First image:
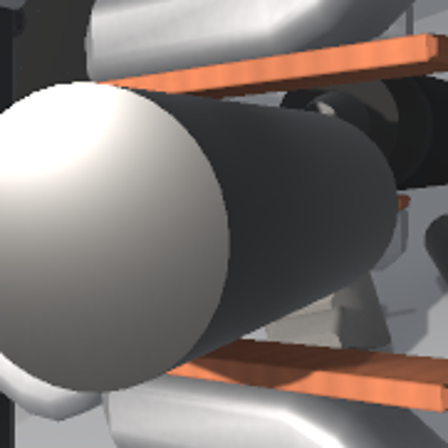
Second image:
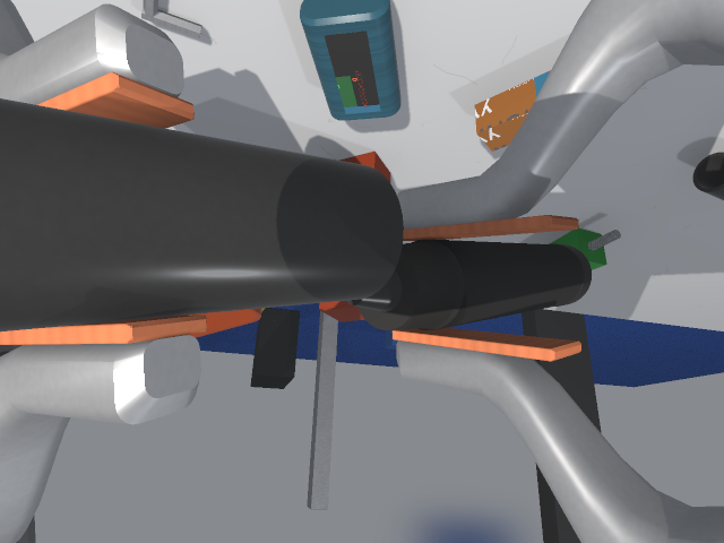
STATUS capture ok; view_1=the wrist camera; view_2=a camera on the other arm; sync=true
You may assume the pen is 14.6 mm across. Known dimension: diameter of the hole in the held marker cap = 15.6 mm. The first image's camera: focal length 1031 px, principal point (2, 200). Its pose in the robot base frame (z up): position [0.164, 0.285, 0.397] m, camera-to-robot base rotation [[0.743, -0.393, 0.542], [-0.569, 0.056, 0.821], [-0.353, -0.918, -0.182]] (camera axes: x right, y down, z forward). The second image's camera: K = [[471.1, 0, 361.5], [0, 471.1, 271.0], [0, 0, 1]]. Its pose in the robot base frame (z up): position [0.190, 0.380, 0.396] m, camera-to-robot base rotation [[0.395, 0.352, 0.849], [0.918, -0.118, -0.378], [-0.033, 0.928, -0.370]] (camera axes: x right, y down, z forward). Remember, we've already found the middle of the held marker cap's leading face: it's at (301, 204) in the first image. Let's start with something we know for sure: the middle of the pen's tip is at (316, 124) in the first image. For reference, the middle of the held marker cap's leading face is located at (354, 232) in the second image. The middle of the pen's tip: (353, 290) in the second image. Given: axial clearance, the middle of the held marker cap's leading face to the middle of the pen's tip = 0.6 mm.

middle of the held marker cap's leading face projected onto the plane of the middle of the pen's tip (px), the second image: (357, 232)
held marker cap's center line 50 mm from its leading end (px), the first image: (81, 238)

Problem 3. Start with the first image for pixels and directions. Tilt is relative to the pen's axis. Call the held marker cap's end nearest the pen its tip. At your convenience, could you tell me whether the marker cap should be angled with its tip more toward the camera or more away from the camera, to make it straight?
Toward

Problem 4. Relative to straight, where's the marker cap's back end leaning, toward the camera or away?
It's leaning toward the camera.
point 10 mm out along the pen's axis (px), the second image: (298, 294)
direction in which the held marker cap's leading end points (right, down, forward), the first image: [0.52, -0.04, 0.85]
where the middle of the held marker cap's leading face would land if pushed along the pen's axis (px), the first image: (303, 203)
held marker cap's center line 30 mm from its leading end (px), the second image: (129, 222)

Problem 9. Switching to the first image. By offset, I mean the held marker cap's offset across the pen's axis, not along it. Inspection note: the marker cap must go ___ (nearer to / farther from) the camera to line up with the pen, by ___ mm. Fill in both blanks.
Nearer to, 1.5 mm

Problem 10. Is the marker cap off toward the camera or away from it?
away
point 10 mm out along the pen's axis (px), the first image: (284, 121)
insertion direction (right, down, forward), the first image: [0.56, -0.04, 0.83]
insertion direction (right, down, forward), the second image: [0.69, -0.02, 0.72]

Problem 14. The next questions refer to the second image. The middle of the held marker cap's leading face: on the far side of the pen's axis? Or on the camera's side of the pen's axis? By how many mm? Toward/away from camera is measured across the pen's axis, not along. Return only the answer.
camera's side, 1.0 mm

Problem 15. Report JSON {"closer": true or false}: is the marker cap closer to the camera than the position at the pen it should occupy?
{"closer": true}

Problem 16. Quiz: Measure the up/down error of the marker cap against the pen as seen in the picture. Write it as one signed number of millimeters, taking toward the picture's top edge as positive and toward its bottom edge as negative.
+8.2 mm

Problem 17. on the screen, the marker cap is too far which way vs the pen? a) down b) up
b
